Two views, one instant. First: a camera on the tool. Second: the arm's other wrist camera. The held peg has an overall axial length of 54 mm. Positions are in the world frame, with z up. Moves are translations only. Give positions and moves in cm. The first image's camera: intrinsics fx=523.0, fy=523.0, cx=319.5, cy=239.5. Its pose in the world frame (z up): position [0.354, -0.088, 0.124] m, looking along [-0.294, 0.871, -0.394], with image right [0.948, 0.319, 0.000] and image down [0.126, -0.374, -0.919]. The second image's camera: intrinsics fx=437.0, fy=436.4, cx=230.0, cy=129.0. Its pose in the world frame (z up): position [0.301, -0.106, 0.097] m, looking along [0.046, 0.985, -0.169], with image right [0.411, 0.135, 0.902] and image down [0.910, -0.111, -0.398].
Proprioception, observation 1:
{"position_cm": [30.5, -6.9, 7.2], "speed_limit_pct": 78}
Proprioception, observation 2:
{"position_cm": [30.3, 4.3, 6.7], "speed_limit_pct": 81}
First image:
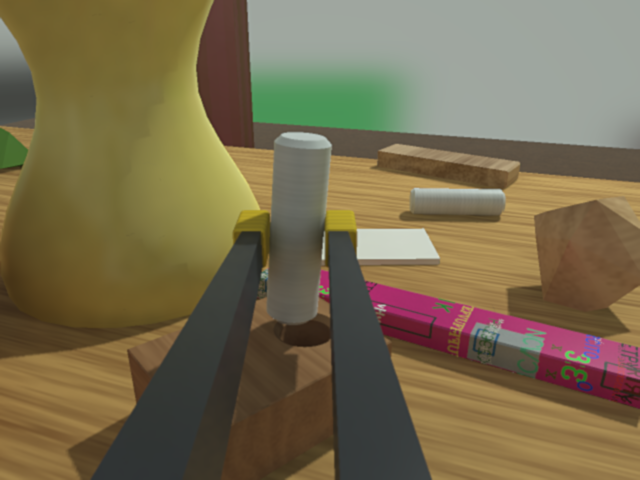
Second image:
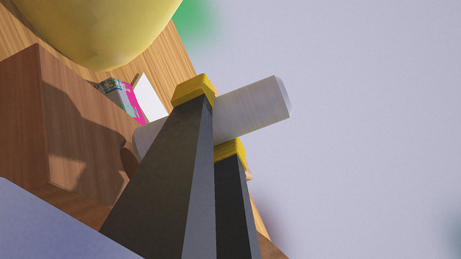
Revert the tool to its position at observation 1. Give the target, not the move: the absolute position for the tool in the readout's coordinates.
[30.5, -6.9, 7.2]

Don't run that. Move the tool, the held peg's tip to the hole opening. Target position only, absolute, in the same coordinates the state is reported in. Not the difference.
[30.7, 4.3, 6.3]
